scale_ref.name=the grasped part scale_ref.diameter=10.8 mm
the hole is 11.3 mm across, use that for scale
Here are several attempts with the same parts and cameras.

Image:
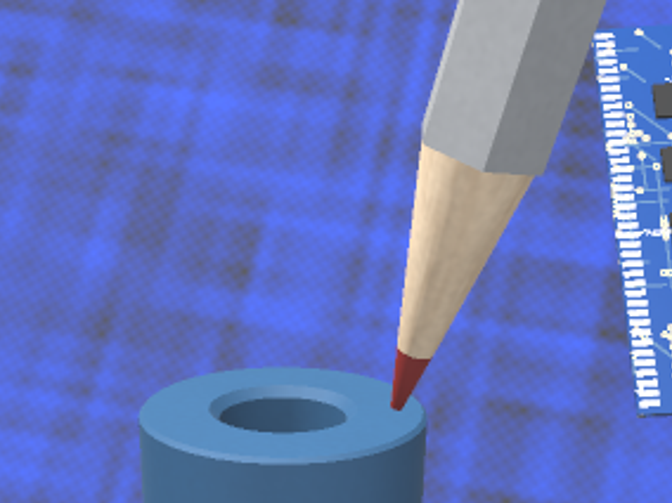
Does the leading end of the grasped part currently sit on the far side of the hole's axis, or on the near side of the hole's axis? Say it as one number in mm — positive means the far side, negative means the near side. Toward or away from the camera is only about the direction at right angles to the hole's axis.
-0.2
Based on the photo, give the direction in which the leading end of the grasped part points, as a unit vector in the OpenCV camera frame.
[-0.22, 0.77, 0.60]

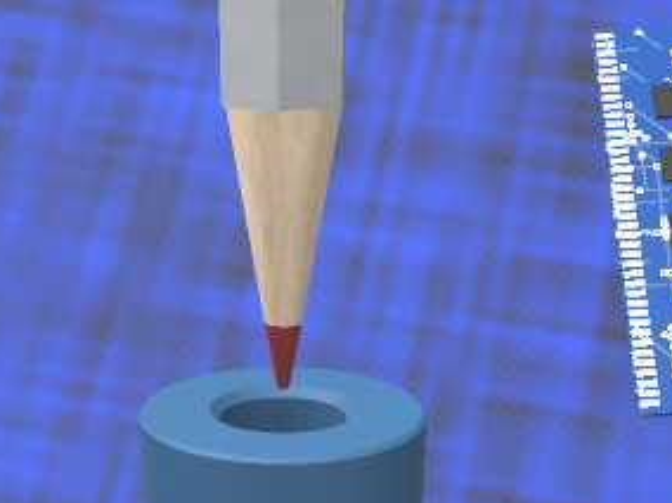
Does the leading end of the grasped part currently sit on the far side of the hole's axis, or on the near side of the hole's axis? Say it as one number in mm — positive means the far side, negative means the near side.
0.0
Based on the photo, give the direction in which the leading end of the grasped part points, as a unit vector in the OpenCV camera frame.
[0.00, 0.90, 0.44]

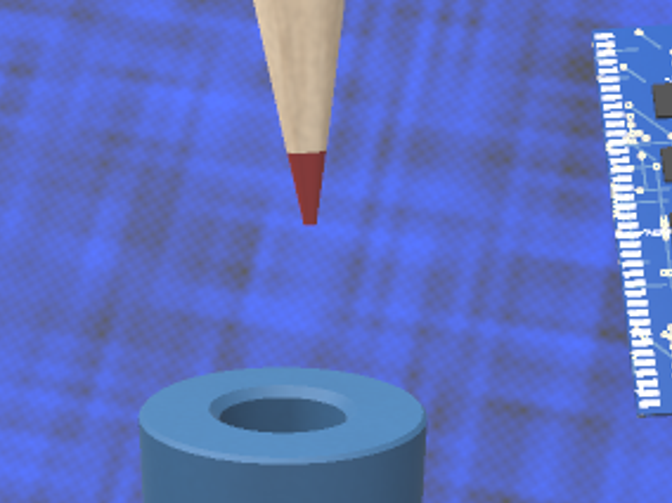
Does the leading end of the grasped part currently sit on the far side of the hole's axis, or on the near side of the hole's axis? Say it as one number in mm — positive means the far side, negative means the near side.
0.5
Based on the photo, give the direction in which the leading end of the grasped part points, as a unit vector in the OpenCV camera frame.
[0.06, 0.91, 0.41]

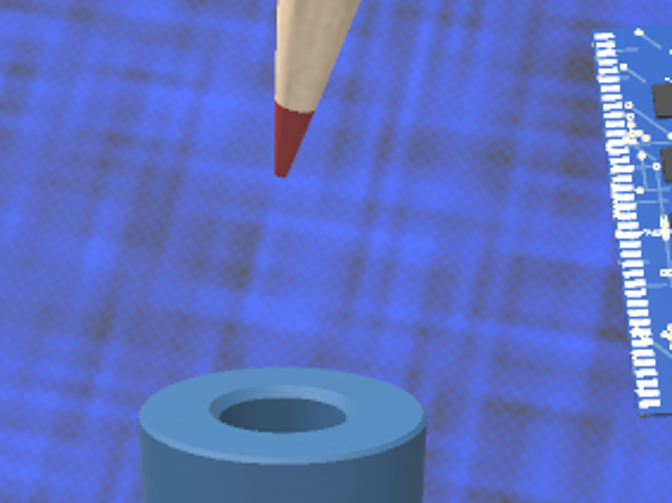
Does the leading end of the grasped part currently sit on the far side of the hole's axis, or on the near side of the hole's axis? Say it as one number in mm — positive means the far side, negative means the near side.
-2.2
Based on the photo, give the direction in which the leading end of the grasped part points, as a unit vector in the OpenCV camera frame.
[-0.20, 0.72, 0.66]

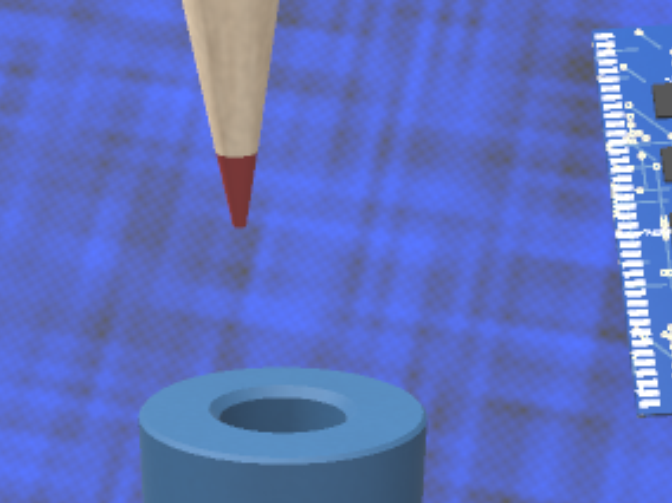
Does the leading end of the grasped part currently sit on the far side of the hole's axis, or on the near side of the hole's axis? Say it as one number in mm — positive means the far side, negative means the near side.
-4.5
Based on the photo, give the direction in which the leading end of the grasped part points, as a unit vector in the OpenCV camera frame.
[0.01, 0.82, 0.58]

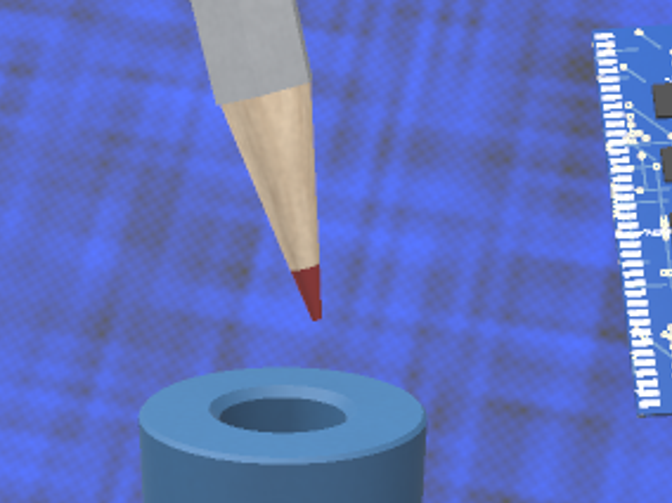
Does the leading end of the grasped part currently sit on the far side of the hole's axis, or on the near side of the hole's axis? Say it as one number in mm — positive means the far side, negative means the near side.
25.5
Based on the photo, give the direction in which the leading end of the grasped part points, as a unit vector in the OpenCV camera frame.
[0.23, 0.89, 0.40]

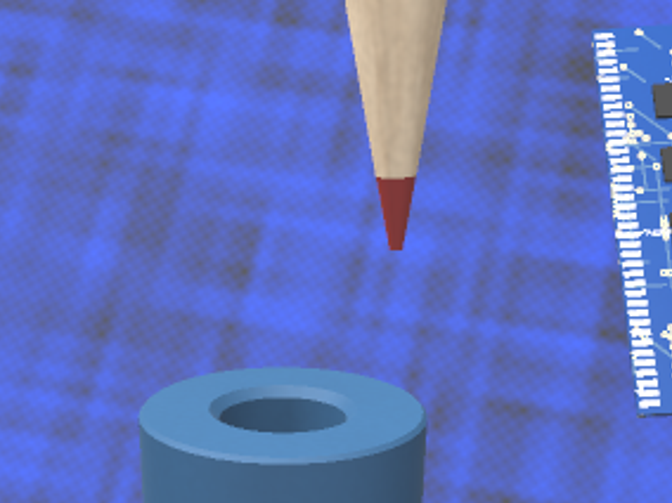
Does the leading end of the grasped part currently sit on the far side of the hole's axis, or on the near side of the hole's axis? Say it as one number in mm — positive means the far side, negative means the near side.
-2.0
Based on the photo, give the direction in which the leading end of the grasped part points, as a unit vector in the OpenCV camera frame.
[0.04, 0.90, 0.44]

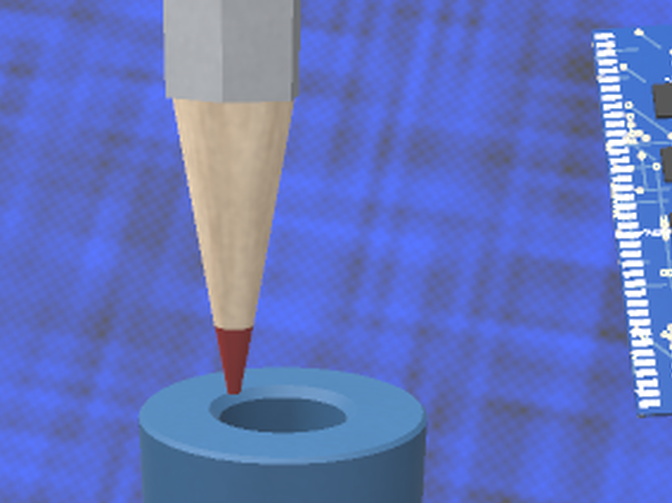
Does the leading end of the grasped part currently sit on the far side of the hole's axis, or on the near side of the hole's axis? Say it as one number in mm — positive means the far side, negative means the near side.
-4.5
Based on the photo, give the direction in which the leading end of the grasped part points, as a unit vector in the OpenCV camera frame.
[-0.02, 0.90, 0.44]
